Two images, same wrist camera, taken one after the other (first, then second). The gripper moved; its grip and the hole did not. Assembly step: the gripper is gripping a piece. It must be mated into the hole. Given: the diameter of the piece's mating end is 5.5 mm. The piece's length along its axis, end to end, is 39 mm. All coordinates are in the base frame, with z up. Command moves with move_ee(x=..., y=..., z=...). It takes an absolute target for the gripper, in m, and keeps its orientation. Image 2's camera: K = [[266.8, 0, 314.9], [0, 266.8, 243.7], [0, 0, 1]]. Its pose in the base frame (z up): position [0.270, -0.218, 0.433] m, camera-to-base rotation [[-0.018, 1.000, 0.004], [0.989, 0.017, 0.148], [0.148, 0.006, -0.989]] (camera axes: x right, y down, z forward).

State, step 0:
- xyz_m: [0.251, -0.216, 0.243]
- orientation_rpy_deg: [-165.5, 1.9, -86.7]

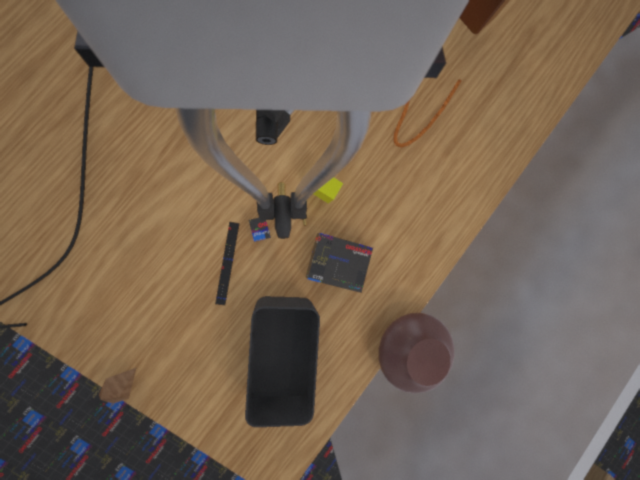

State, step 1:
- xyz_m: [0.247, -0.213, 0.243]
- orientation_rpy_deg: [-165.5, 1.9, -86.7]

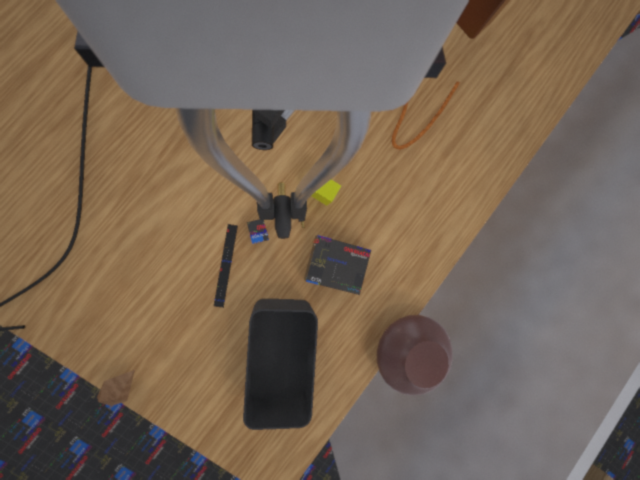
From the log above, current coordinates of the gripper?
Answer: [0.247, -0.213, 0.243]

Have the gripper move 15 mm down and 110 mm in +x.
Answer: move_ee(x=0.357, y=-0.213, z=0.228)
